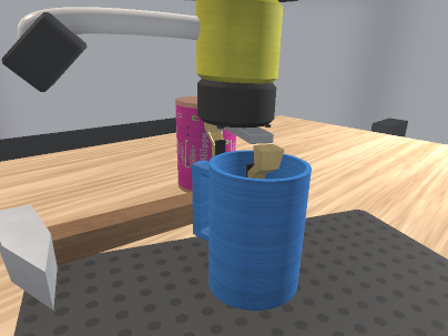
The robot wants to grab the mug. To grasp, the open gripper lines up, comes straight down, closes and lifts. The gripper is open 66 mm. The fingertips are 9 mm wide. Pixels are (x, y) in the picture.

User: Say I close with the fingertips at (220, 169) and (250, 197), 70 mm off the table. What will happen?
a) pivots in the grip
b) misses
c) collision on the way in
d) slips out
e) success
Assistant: e
